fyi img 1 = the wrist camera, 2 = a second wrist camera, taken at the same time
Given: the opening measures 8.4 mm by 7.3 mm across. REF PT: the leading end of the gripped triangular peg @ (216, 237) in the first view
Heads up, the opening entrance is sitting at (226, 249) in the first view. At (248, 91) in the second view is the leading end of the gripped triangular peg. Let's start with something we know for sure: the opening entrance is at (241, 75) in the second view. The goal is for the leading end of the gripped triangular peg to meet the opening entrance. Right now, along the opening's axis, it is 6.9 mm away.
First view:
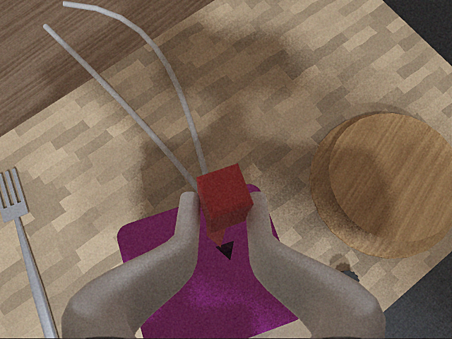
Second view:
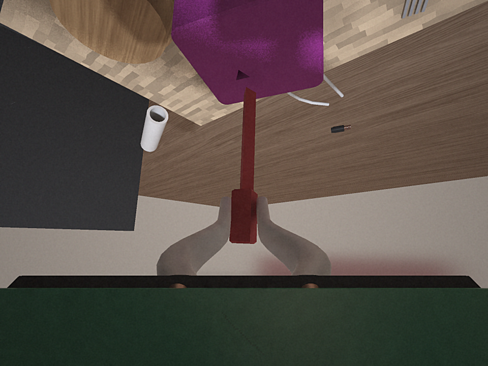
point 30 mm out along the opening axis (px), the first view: (227, 239)
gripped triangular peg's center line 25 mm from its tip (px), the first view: (218, 228)
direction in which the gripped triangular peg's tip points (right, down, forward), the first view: [-0.04, 0.29, 0.96]
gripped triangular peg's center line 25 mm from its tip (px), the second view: (247, 132)
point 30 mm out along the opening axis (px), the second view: (241, 125)
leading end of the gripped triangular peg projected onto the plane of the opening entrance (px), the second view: (248, 80)
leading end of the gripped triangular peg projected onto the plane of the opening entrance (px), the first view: (217, 239)

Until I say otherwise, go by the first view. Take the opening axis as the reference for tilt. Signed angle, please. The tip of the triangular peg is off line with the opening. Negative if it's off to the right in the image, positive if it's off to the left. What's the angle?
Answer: 2°

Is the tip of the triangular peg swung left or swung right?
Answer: It's swung left.

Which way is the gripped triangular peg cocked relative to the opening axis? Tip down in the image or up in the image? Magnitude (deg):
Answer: 1 degree up

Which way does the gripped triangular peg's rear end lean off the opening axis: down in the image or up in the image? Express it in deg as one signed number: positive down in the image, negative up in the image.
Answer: +1

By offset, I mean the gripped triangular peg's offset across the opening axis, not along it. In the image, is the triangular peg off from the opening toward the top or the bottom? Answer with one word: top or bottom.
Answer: top

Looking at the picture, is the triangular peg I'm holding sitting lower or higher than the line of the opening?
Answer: higher

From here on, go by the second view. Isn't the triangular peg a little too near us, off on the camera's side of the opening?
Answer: No
